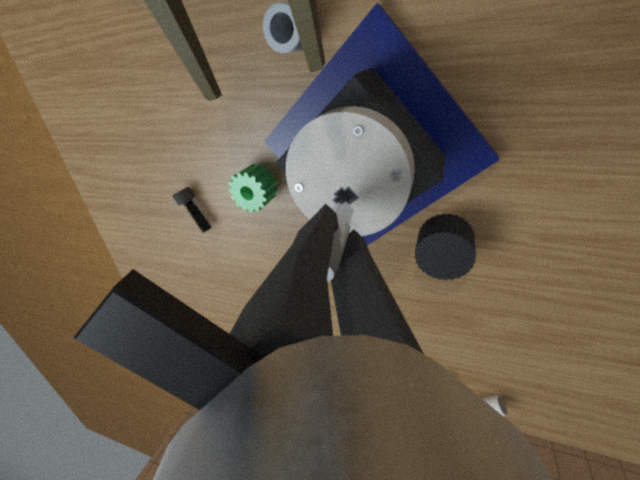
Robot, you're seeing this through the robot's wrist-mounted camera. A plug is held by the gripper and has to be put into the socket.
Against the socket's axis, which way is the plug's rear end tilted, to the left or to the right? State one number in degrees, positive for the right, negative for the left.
+5

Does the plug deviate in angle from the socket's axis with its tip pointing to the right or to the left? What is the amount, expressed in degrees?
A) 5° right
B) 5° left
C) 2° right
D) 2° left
B

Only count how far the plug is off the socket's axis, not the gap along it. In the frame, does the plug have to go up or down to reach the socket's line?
It has to go up in the frame.

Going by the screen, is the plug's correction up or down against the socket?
The correction is up on the screen.

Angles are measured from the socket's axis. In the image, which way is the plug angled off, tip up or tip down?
Tip up
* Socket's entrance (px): [345, 198]
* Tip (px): [342, 211]
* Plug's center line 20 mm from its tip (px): [334, 233]
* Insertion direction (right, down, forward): [0.34, -0.51, 0.79]
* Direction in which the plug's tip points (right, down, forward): [0.26, -0.63, 0.74]
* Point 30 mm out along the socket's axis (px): [328, 222]
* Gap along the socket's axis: 12.3 mm
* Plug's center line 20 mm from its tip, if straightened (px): [331, 228]
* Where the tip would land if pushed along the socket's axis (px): [348, 201]
